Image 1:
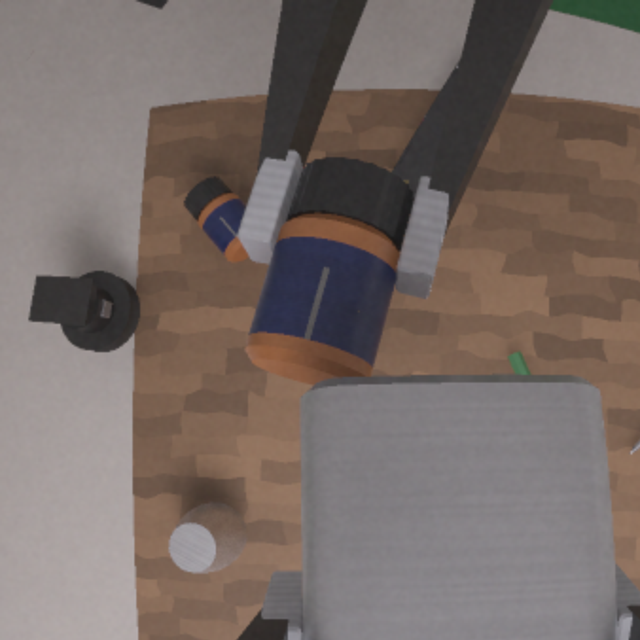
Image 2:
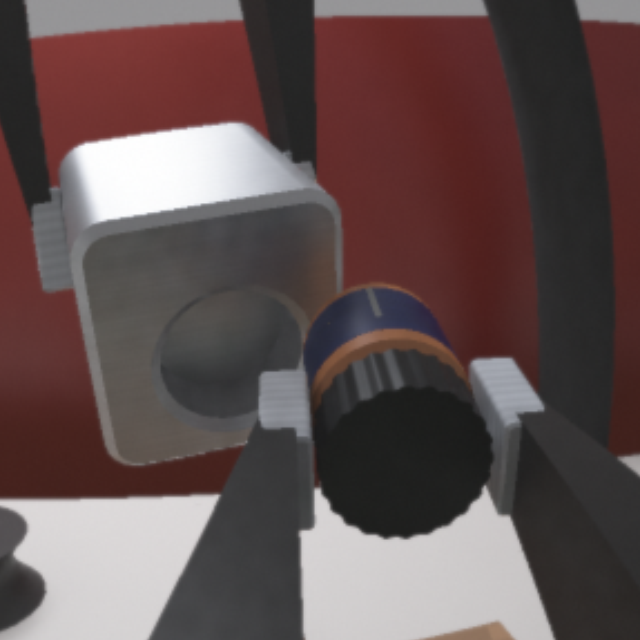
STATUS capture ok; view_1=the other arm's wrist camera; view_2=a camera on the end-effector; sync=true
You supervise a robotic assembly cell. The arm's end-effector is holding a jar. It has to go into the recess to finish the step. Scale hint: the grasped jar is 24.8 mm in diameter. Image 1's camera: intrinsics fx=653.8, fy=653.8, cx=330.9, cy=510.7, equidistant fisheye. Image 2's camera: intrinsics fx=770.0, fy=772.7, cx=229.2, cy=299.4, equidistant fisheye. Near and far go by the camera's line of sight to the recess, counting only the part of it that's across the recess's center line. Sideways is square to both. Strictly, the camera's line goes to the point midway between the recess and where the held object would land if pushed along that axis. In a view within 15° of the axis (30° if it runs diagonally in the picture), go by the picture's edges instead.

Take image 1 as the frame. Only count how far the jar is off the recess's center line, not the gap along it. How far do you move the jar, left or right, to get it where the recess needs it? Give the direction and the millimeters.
23.1 mm right
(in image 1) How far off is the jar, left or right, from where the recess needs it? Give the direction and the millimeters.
23.1 mm left
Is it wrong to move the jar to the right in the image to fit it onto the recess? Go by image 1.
No
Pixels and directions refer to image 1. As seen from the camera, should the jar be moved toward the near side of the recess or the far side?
far
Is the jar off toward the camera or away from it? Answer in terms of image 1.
toward
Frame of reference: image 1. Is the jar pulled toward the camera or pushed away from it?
pulled
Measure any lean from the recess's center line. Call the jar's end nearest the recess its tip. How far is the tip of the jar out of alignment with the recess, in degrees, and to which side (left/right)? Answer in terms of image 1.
16 degrees, left
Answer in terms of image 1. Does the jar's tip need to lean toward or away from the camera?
It needs to lean toward the camera.
